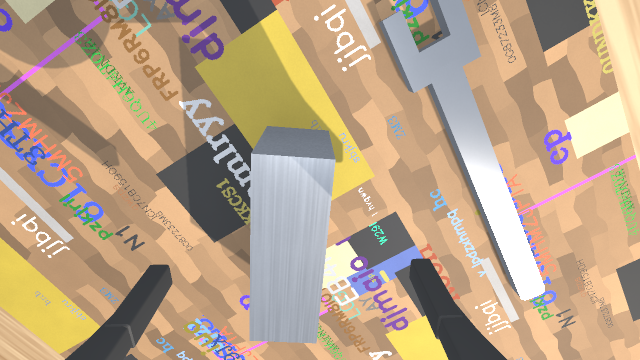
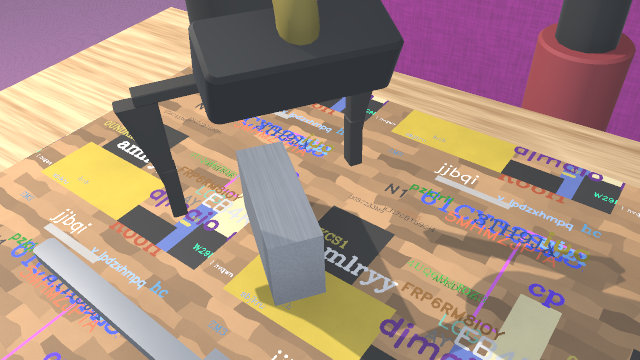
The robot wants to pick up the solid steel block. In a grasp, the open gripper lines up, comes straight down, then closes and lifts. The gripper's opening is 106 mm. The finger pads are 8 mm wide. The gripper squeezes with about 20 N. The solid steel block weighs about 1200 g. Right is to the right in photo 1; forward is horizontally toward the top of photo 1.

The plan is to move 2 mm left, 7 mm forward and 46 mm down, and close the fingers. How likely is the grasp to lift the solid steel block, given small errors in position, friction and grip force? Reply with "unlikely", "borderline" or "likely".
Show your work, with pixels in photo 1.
Open fingertips: (198, 213) and (385, 209)
Their height above the table: 5 mm
Way in: clear.
The fingers overlap it by 47 mm from their tips.
Width at the pads: 33 mm
Once gripped, the pads press on it about 5° from head-on.
Weight: about 1200 g
Center of mass: (290, 230), 1 mm horizontally from the middle of where it's gripped
The pads can hold that.
Answer: likely

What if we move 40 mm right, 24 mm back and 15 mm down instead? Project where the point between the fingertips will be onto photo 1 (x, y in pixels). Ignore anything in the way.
(372, 290)

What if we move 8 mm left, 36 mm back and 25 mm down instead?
(282, 298)

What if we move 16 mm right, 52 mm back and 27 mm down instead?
(324, 317)

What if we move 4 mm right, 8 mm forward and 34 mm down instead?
(301, 219)
